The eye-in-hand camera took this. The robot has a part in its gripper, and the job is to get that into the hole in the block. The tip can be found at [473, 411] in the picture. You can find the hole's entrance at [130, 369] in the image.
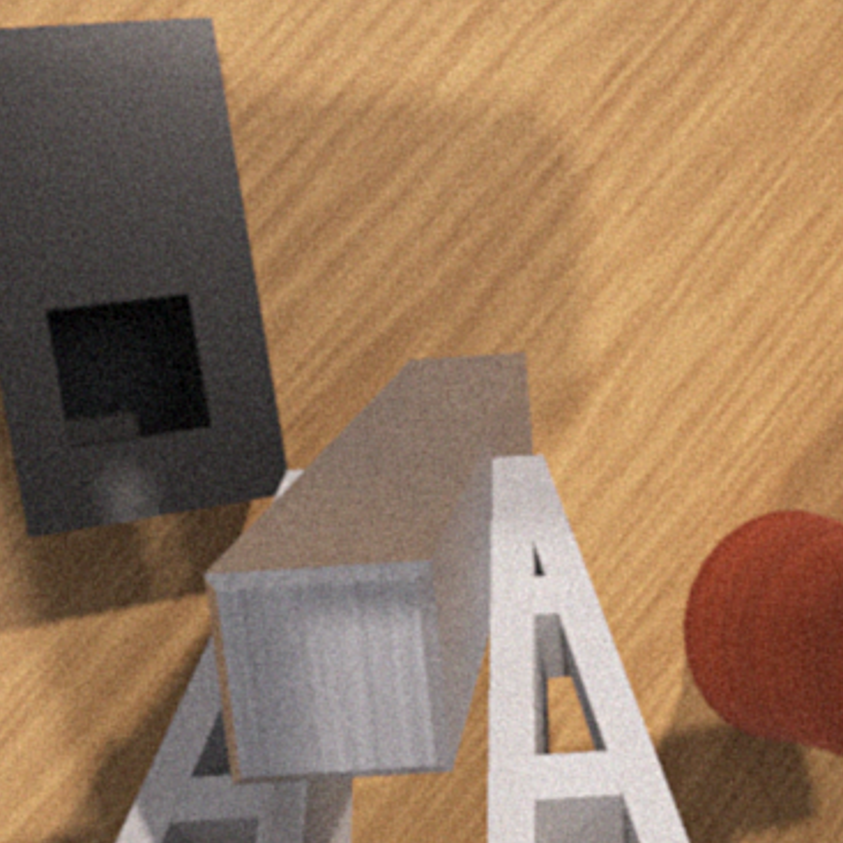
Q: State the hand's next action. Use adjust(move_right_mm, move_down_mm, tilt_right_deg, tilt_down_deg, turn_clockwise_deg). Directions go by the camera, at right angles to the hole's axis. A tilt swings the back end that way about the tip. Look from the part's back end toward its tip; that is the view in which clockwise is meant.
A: adjust(-37.8, -4.4, 21, -11, -3)

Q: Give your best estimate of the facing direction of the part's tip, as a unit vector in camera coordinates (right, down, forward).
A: [-0.01, -0.23, 0.97]

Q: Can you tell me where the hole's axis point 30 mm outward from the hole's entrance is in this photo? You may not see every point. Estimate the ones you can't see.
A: [150, 356]

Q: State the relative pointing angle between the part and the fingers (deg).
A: 45.8

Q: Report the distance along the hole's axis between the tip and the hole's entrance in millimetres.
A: Hard to tell when looking along the axis: about 0 to 11 mm. A look from the side would help.

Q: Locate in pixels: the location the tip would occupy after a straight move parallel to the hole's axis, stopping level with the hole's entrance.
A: [463, 412]
